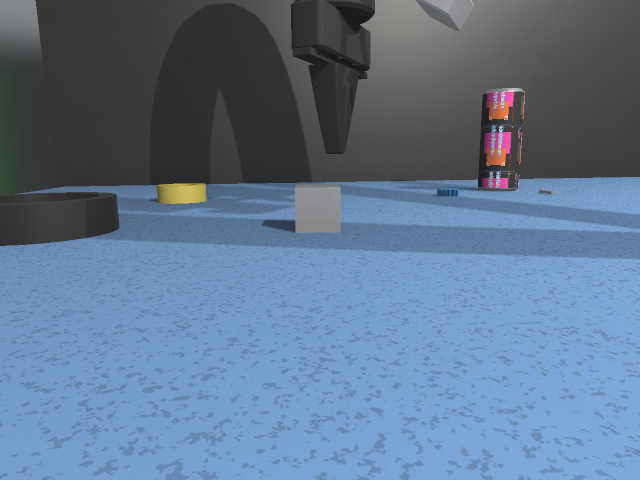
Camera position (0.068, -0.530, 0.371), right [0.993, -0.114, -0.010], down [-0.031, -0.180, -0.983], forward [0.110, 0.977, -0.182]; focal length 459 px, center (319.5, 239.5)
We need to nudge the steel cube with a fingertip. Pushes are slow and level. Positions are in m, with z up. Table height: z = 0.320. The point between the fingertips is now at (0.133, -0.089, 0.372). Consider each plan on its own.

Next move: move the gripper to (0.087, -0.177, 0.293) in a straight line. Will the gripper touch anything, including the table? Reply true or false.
true

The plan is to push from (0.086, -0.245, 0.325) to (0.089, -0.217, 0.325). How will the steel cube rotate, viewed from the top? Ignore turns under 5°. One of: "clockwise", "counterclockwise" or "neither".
clockwise

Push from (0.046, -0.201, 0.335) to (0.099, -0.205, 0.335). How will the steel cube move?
It slides, and turns clockwise by about 30° (seen from above).
